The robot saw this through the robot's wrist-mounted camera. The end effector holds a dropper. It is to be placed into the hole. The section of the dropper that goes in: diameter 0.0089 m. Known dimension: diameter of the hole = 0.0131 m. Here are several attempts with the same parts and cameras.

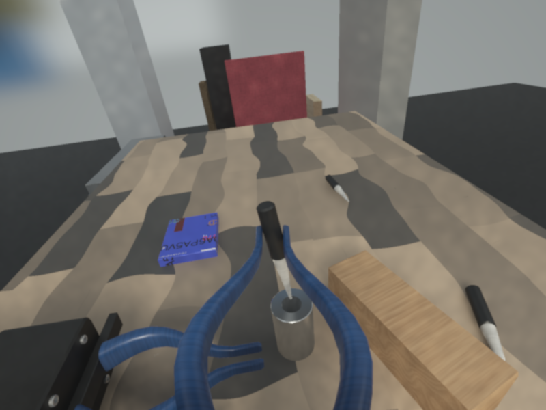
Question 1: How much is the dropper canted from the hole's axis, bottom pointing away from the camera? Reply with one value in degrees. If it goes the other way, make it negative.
-2
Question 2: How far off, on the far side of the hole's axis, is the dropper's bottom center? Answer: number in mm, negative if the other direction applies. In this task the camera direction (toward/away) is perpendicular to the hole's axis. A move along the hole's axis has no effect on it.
4.5
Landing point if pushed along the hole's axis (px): (290, 298)

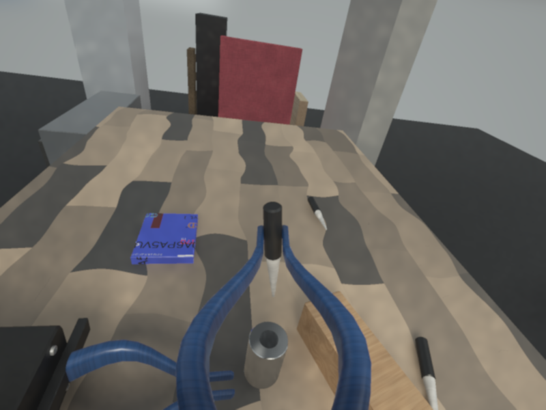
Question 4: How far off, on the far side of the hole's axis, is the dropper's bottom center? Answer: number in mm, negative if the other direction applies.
14.7
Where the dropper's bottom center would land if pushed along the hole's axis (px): (268, 319)

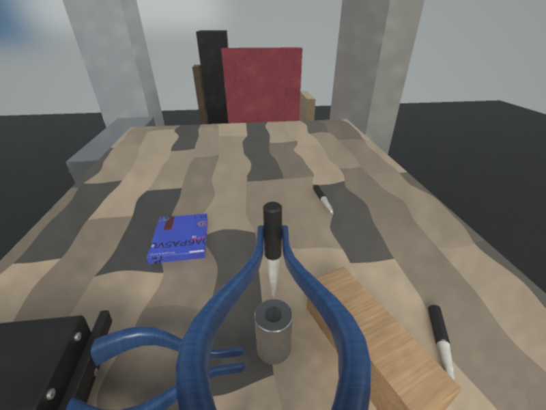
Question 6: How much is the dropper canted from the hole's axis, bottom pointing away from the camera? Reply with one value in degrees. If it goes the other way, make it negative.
0
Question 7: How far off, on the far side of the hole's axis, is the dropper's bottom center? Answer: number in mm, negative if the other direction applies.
0.0
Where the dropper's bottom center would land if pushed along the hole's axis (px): (273, 314)

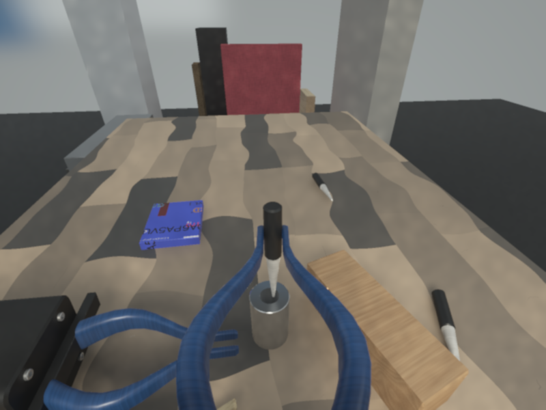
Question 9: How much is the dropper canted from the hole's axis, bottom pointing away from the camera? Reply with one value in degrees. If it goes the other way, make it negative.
0
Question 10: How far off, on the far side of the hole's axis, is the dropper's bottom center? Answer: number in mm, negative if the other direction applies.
-0.6
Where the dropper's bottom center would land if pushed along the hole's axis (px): (273, 296)

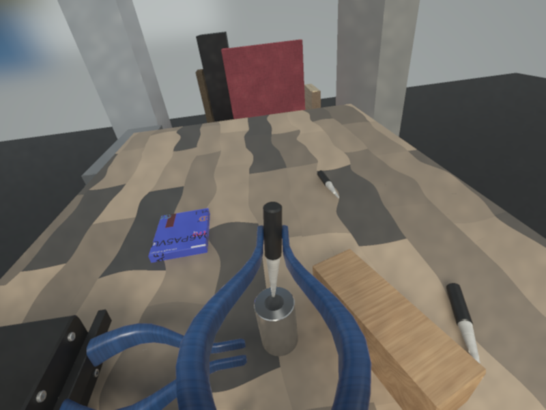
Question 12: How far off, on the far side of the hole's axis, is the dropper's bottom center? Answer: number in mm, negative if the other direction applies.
3.5
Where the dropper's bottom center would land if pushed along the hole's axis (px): (273, 298)

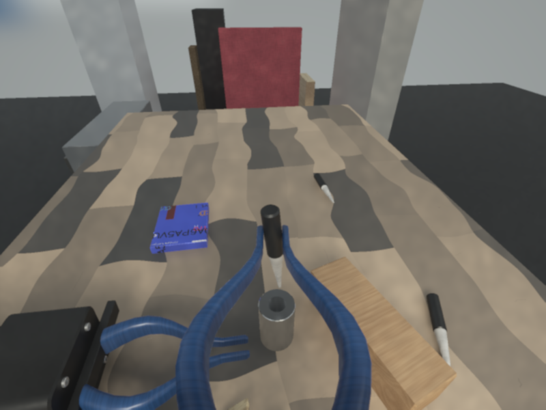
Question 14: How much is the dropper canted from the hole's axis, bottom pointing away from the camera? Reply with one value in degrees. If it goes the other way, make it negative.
5
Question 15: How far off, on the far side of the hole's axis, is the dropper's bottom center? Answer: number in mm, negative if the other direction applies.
1.0
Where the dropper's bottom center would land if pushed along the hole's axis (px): (279, 302)

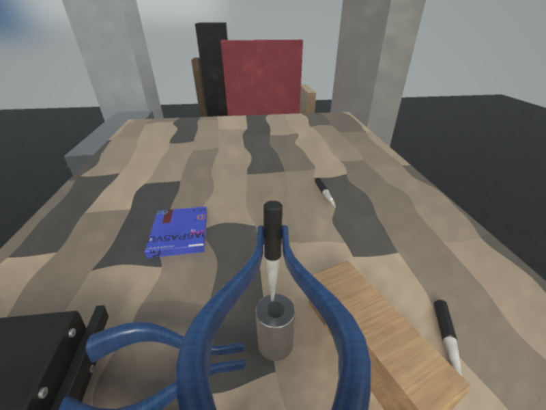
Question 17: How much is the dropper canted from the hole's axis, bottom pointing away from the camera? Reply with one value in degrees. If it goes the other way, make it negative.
-5
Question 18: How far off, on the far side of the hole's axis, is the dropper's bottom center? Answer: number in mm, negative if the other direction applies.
-0.8
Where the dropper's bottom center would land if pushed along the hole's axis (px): (272, 310)

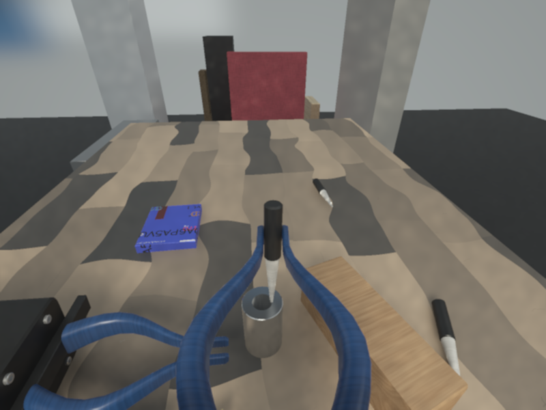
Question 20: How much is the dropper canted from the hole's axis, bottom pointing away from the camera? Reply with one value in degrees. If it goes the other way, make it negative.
-4
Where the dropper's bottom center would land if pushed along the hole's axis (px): (271, 301)
